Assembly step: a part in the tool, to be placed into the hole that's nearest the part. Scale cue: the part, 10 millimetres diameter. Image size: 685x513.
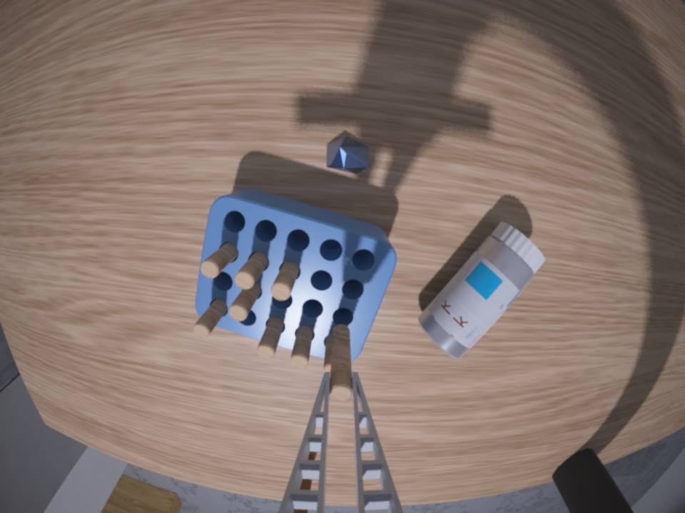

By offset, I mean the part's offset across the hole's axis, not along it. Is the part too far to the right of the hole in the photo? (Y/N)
N

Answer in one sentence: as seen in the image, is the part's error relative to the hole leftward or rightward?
Its error is leftward.

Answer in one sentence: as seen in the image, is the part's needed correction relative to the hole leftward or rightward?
Its needed correction is rightward.

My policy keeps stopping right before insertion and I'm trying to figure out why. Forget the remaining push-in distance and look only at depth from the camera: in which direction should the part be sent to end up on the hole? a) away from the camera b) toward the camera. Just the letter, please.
b
